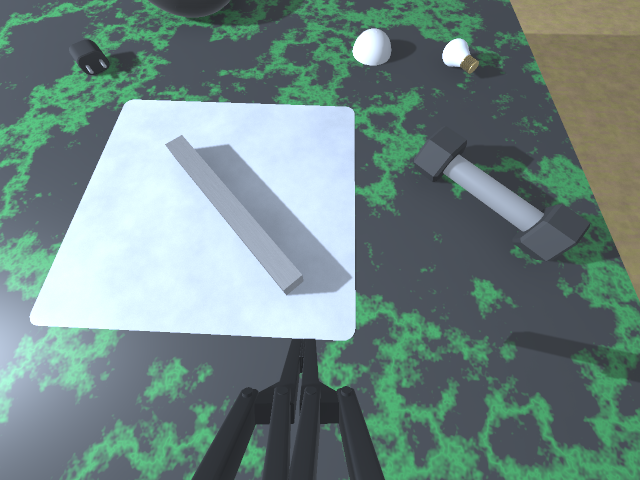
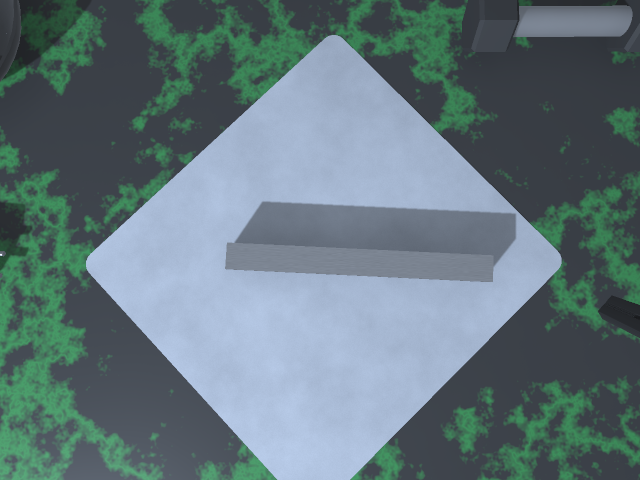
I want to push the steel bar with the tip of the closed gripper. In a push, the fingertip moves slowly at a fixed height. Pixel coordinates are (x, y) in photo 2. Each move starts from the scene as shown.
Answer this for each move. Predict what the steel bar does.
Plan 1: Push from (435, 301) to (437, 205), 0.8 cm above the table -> It slides, and turns counterclockwise by about 30° (seen from above).
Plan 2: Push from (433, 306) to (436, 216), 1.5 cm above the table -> It slides, and turns counterclockwise by about 25° (seen from above).
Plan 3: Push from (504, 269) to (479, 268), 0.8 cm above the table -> It slides along with almost no turn.
